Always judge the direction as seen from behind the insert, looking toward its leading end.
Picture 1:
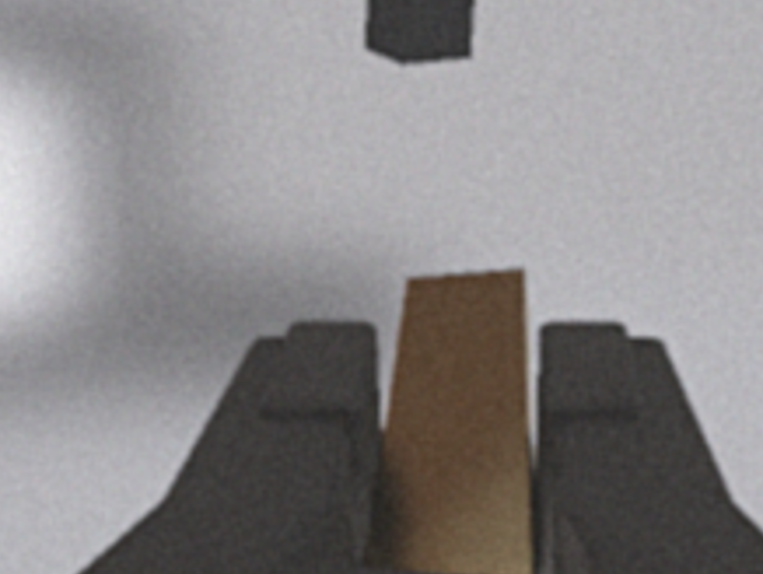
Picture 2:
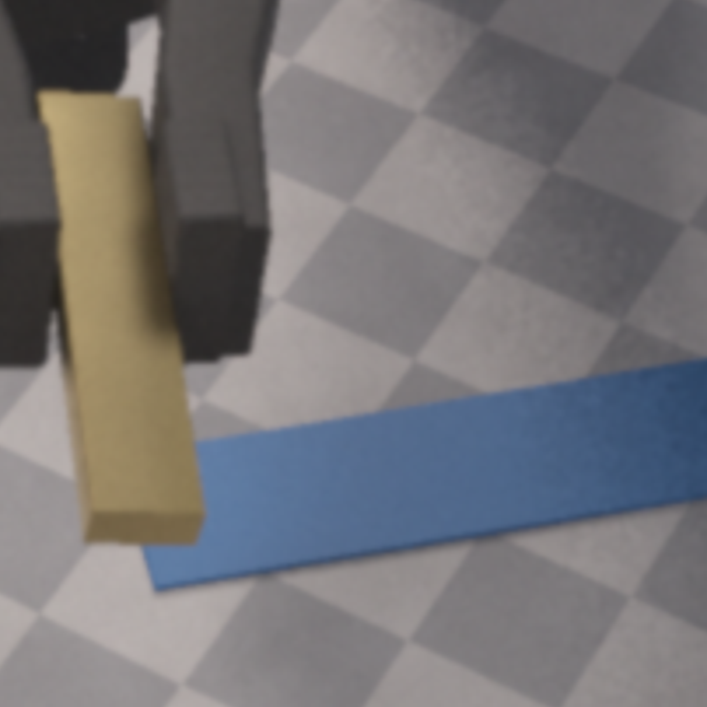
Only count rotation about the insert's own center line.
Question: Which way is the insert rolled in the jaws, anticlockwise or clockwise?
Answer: Anticlockwise
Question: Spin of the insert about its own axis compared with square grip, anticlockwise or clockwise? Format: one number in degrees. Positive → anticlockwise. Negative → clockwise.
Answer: 5
